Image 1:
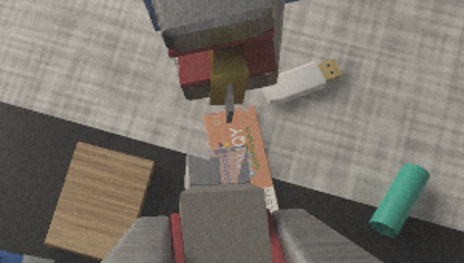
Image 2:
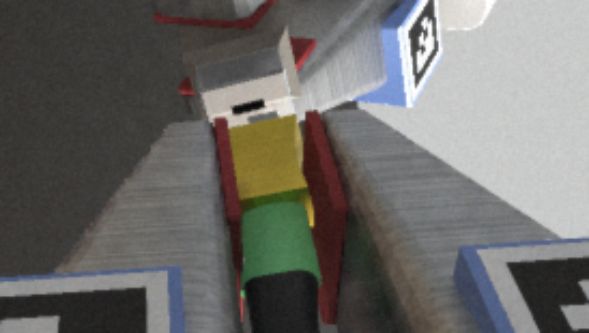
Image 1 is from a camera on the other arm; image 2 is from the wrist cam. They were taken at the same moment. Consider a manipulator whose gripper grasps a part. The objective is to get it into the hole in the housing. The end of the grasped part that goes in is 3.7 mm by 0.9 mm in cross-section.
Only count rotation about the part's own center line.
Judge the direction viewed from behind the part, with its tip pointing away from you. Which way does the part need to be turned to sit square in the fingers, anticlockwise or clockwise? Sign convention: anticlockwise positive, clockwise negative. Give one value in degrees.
-12

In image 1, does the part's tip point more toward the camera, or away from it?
toward

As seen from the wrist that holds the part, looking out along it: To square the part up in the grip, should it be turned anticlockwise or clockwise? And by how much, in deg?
12° clockwise

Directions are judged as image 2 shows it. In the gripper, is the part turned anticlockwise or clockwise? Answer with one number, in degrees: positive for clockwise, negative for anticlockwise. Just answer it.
-12

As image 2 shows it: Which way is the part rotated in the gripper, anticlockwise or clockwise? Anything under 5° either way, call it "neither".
anticlockwise
